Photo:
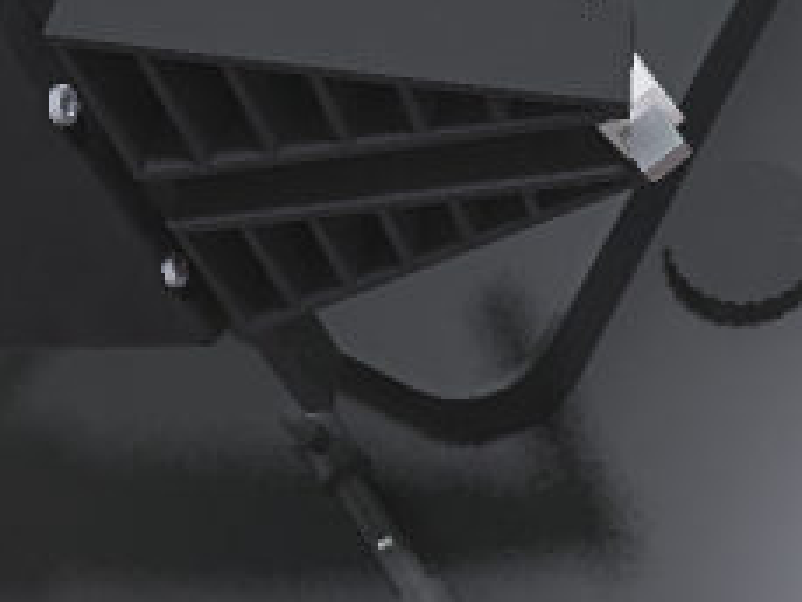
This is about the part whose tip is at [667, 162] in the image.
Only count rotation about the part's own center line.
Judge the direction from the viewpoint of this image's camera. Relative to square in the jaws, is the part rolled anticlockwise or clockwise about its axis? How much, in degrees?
Anticlockwise, 20 deg
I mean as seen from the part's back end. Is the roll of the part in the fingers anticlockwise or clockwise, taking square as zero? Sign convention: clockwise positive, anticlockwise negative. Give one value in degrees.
20
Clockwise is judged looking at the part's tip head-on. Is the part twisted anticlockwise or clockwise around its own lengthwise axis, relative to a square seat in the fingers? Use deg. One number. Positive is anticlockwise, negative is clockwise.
20
